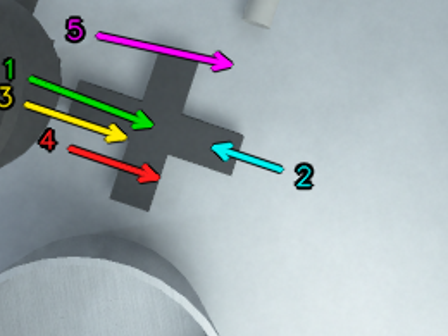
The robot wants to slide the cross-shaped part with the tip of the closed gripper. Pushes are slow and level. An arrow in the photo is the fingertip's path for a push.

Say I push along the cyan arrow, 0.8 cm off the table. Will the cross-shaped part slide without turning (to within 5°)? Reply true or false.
true
